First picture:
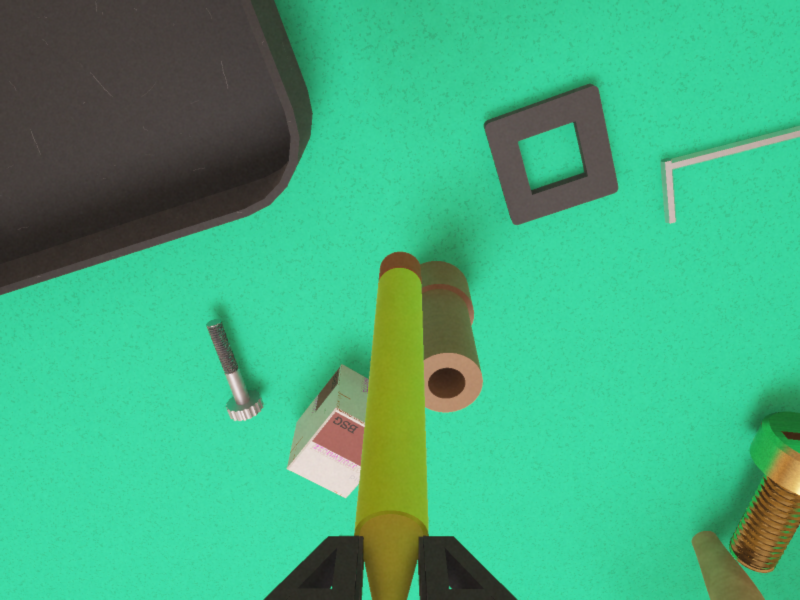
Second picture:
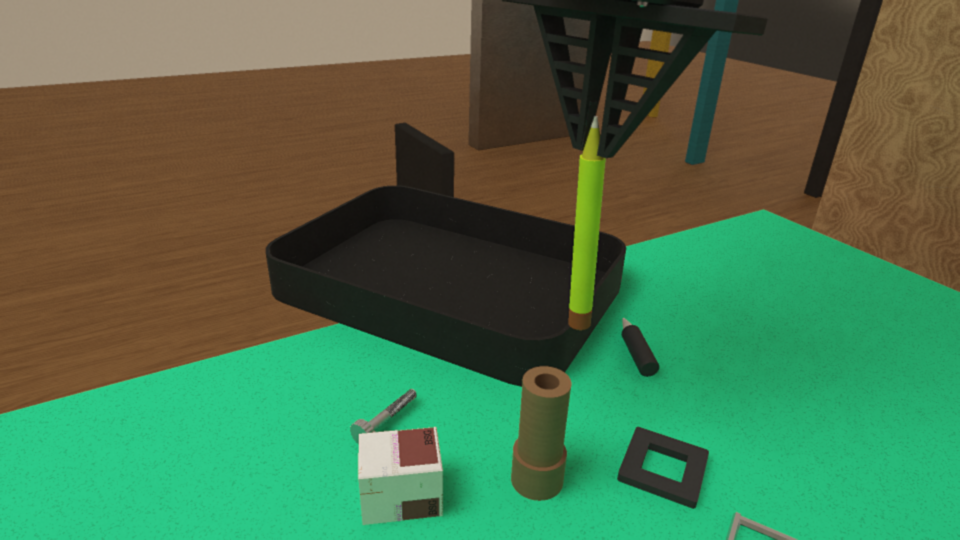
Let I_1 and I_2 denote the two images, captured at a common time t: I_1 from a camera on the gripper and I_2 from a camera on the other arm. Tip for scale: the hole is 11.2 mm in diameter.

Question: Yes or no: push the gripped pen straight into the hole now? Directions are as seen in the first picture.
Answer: No. Move the gripped pen 10 mm right and 41 mm to the far side. Then push it straight in.
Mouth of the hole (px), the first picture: (446,383)
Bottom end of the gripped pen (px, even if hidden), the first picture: (400,268)
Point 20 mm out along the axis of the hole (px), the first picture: (452,426)
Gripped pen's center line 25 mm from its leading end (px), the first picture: (398,318)
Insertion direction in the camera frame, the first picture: [-0.01, -0.47, 0.88]
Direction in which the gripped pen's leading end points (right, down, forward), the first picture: [0.02, -0.50, 0.87]
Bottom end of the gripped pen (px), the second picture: (579,325)
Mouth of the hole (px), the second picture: (547,381)
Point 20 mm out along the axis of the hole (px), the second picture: (550,344)
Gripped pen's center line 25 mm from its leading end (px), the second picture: (582,281)
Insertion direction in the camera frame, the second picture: [-0.03, 0.88, 0.48]
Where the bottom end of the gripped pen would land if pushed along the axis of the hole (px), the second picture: (578,333)
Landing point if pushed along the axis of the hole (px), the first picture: (400,260)
